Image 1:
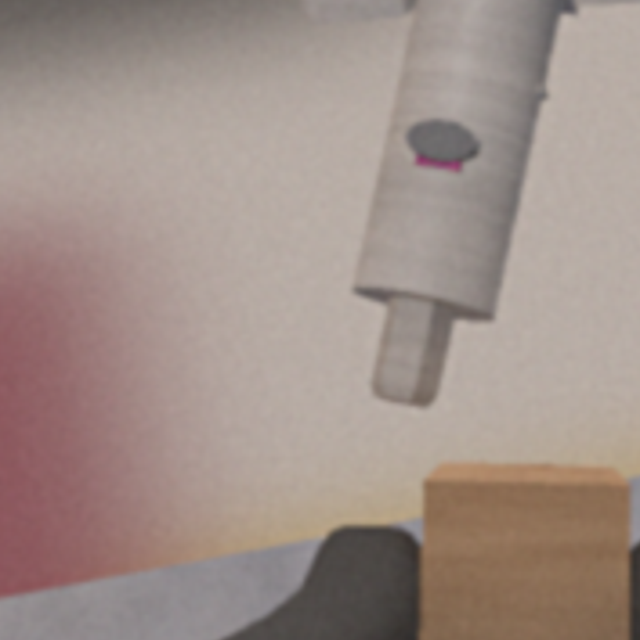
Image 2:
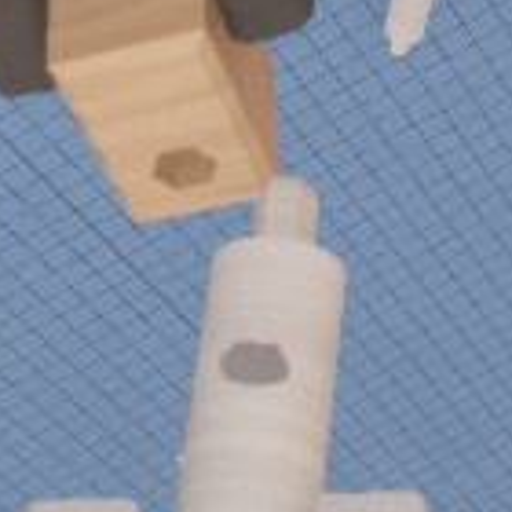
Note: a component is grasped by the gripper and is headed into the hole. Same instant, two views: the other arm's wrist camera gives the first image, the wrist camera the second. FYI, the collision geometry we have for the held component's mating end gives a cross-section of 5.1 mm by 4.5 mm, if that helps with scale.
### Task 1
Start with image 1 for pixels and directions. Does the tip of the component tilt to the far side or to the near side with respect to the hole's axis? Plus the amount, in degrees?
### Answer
near side, 4°

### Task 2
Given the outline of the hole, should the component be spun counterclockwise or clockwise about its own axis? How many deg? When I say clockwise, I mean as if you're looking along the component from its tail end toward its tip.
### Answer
counterclockwise, 10°

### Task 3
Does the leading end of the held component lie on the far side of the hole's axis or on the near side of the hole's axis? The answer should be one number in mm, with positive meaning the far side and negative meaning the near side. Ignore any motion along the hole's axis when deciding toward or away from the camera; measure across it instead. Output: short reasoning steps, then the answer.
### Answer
Image 1: tip at (401, 401), hole at (523, 464)
Image 2: tip at (288, 189), hole at (184, 169)
Let g be the gap along the axis, d the offset away from image 1's camera, and s the offset to the right in image 1
s ≈ -8.9 mm
In image 1 it looks 4.4 mm out along the axis: 1.0 g = 4.4
In image 2 it looks 1.8 mm out along the axis: 0.77 g + 0.6 d + 0.2 s = 1.8
Solving: g = 4.4 mm, d = 0.3 mm
Answer: +0.3

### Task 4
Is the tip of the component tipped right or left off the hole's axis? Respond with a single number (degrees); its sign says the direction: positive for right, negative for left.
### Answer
-11
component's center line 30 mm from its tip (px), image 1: (487, 12)
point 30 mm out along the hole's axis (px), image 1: (531, 55)
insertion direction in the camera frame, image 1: [-0.03, 1.00, -0.04]
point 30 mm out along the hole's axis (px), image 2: (189, 483)
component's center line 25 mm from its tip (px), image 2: (252, 474)
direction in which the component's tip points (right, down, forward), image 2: [0.15, -0.79, 0.60]
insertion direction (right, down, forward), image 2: [0.00, -0.71, 0.71]
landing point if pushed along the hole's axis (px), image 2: (286, 148)
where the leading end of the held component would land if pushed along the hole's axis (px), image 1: (400, 460)

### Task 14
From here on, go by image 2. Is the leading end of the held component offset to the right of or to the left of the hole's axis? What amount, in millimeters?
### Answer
right, 8.7 mm
